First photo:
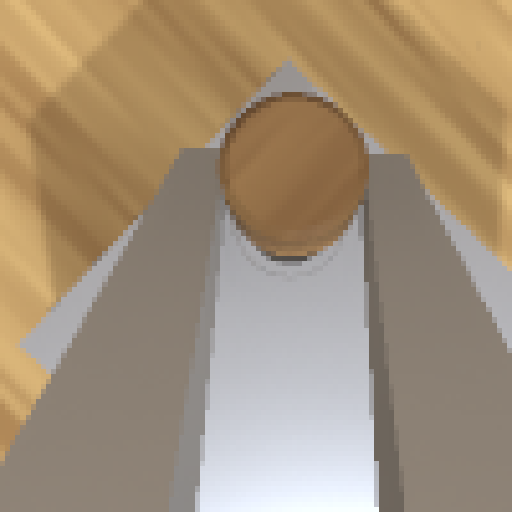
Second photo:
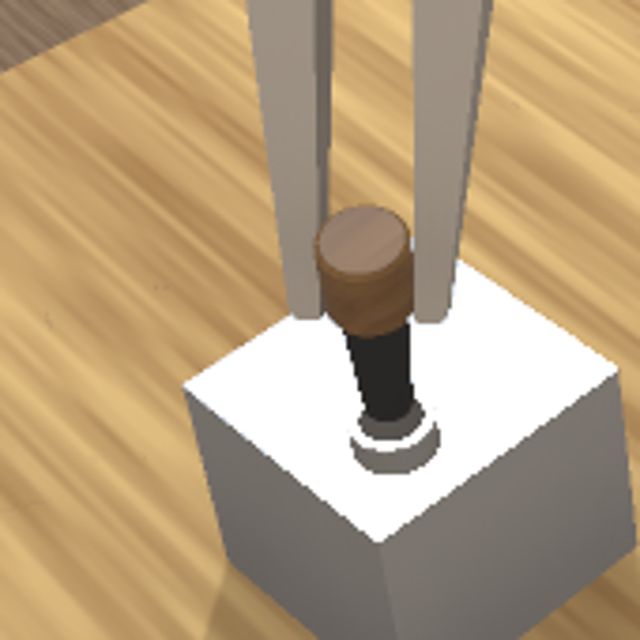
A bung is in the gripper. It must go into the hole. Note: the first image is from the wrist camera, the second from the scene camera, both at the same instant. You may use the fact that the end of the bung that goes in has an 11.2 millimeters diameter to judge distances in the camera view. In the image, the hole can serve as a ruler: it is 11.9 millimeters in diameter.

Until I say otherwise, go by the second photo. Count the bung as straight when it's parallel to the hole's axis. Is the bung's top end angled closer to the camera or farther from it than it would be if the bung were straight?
It's angled closer to the camera.
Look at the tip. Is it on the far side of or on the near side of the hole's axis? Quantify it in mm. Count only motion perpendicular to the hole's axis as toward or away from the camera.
0 mm
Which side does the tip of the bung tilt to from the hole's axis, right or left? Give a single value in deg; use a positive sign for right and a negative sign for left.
-1
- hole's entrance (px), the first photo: (290, 221)
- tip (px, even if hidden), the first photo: (292, 223)
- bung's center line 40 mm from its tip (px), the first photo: (293, 174)
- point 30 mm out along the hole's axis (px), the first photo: (307, 235)
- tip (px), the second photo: (388, 400)
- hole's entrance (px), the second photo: (391, 418)
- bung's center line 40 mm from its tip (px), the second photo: (365, 262)
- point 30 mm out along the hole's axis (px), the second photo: (367, 293)
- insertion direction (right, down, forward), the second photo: [0.03, 0.78, 0.62]
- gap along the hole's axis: 4 mm
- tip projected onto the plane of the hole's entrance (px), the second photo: (391, 418)
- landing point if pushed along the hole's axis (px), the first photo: (290, 221)
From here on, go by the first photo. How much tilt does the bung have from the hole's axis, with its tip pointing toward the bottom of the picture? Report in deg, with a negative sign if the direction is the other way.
11
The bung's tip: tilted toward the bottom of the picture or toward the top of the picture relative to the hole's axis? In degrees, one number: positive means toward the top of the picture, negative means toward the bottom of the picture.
-11
